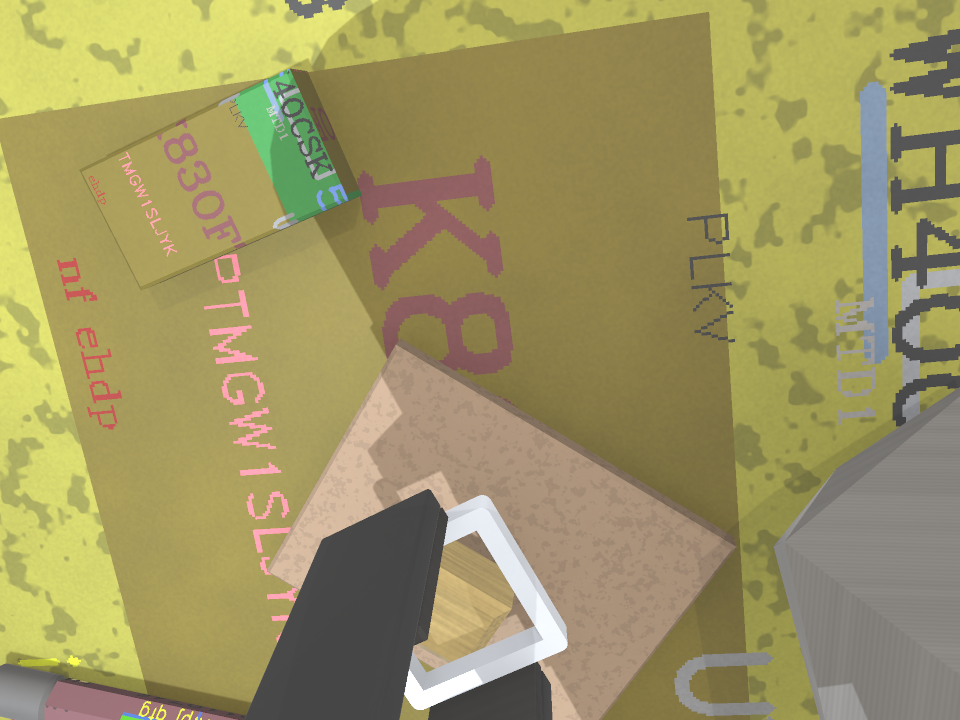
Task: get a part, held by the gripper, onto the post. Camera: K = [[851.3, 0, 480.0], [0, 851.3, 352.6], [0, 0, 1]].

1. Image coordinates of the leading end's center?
(451, 597)

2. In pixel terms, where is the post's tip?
(447, 625)

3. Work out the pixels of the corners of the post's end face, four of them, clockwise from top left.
(434, 583), (494, 618), (460, 667), (402, 633)

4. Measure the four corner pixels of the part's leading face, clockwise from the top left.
(332, 563), (486, 491), (569, 629), (419, 693)

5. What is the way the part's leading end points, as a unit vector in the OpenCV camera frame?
[0.05, -0.31, 0.95]

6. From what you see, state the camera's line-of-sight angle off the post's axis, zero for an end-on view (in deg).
35 degrees

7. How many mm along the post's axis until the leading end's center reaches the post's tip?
6.4 mm

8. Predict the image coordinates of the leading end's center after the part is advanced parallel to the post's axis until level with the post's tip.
(457, 576)

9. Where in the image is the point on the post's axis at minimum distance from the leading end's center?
(441, 648)

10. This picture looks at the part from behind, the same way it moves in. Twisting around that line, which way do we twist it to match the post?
Counterclockwise.

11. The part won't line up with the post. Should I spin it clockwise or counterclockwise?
Spin it 31° counterclockwise.

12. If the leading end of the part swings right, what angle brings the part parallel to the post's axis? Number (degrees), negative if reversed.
5

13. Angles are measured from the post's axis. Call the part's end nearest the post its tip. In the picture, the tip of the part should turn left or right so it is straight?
right

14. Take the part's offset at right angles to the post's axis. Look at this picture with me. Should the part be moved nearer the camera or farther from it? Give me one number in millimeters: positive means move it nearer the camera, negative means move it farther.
-9.7 mm

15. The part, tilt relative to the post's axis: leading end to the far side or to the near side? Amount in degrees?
near side, 1 degree
